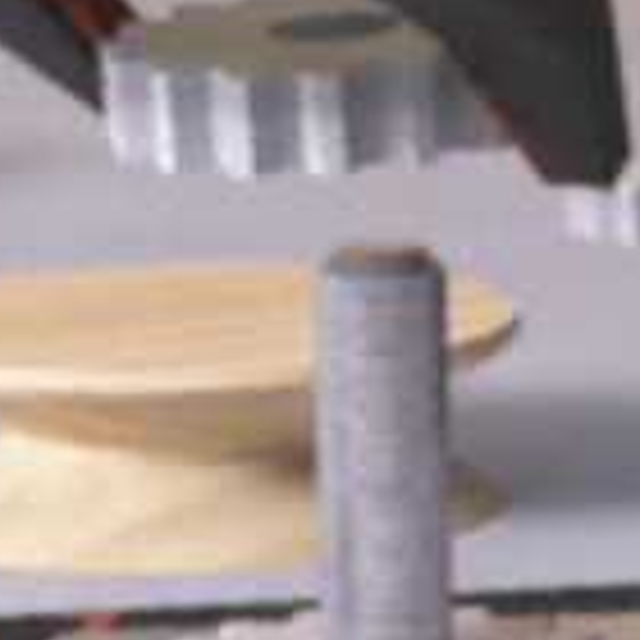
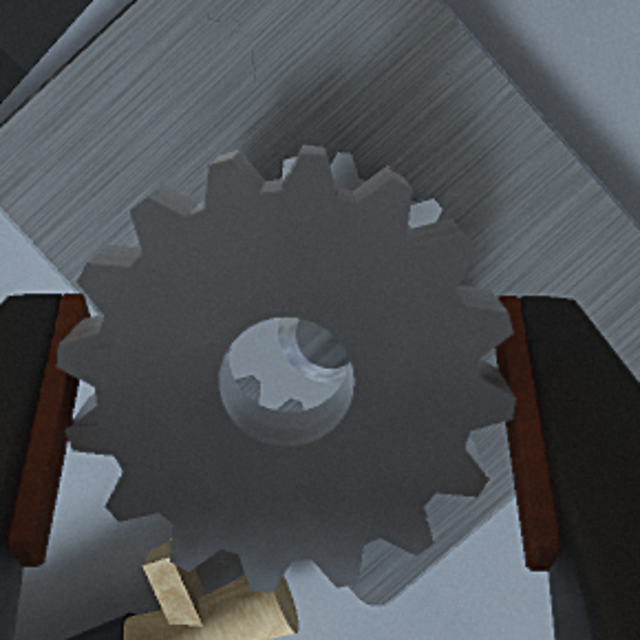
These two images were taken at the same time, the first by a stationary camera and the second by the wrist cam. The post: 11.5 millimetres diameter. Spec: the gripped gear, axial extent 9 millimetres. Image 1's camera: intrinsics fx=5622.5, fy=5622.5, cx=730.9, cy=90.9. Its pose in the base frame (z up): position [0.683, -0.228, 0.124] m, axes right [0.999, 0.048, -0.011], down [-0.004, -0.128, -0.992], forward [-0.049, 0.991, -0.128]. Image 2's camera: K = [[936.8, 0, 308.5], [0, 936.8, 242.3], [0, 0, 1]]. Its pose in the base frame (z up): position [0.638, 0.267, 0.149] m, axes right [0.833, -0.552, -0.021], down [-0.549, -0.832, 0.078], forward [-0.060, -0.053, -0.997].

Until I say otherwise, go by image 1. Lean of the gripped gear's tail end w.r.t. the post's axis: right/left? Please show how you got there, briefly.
Leading end at (341, 122)
10 mm back along its center line: (333, 10)
If it were straight, that would be at (339, 8)
The difference has a component of 6.6 px left
At about 11.57 px/mm, that's 6.6 / 11.57 = 0.6 mm
Its tail end leans asin(0.6 / 10) = 3° that way, so its leading end points right
=> left

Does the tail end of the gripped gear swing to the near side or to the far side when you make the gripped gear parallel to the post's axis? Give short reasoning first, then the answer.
If it were straight, the gripped gear would be seen about 82° from end-on
It's seen about 77° from end-on
Its tail end leans 82 - 77 = 5° to the near side, so its leading end points to the far side
=> far side

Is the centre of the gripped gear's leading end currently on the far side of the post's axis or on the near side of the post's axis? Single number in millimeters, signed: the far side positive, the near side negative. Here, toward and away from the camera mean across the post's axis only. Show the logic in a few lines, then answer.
Leading end at (341, 122), post at (380, 245)
Gap along the axis ≈ 10.5 mm
Pushed straight on, it lands at (344, 241)
Its miss has a component of 4.5 px to the far side
Scale that way ≈ 1.77 px/mm
Offset = 4.5 / 1.77 = 2.5 mm
=> 2.5

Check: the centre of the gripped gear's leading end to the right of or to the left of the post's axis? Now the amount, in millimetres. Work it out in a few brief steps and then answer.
Leading end at (341, 122), post at (380, 245)
Gap along the axis ≈ 10.5 mm
Pushed straight on, it lands at (344, 241)
Its miss has a component of 35.8 px left
Scale that way ≈ 11.52 px/mm
Offset = 35.8 / 11.52 = 3.1 mm
=> 3.1 mm left

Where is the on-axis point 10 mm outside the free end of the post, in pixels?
(377, 131)

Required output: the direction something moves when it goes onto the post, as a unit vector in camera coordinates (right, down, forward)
[0.01, 0.99, 0.13]

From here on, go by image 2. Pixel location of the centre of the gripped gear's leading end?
(289, 353)

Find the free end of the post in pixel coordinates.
(330, 334)

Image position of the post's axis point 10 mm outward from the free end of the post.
(330, 352)

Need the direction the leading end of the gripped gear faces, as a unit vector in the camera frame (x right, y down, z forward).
[0.01, -0.18, 0.98]

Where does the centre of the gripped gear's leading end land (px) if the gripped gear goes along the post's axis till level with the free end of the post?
(293, 334)
